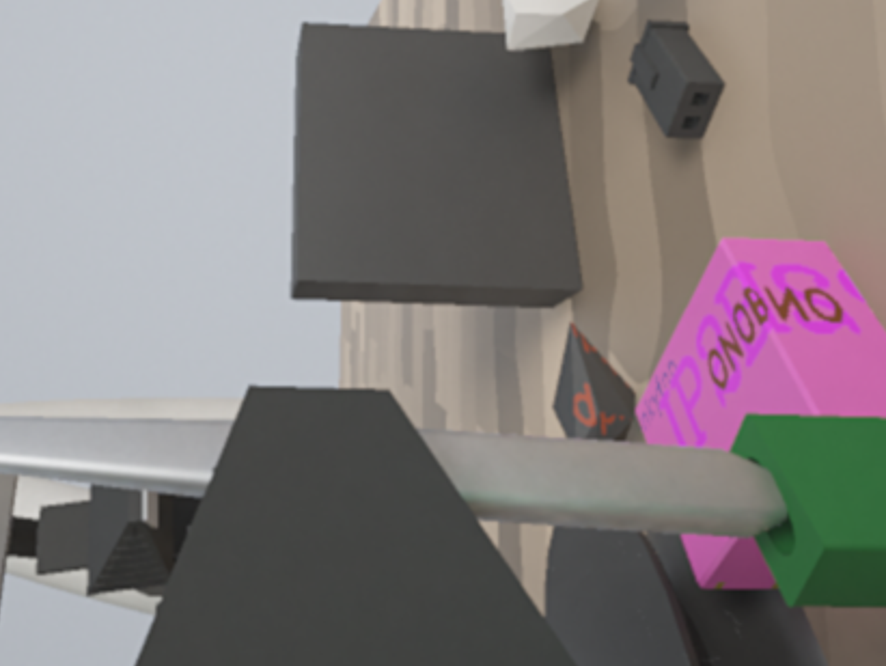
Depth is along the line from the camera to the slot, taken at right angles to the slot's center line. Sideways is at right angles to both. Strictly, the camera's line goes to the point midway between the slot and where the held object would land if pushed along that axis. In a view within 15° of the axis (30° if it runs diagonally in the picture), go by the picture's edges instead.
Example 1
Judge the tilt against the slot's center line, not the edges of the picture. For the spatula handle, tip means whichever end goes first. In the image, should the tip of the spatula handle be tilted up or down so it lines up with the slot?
up
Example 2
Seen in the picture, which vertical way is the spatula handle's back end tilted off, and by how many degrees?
Up, 2.3°
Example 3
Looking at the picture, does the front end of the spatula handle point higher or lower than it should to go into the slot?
lower
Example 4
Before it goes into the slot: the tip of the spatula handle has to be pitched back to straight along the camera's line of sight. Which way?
Away from the lens
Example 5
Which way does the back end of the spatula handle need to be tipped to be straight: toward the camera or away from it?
The back end needs to be tipped toward the camera.
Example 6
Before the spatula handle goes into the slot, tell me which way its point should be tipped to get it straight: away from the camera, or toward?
Away
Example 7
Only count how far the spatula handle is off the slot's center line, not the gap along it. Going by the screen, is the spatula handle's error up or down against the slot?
The error is up on the screen.
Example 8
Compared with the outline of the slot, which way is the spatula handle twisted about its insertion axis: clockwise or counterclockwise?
It's twisted clockwise.
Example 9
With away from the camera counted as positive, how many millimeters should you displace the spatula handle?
2 mm
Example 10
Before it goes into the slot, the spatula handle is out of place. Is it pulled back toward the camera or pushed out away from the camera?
Pulled back
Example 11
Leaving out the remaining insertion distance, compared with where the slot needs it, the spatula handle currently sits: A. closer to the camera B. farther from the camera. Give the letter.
A
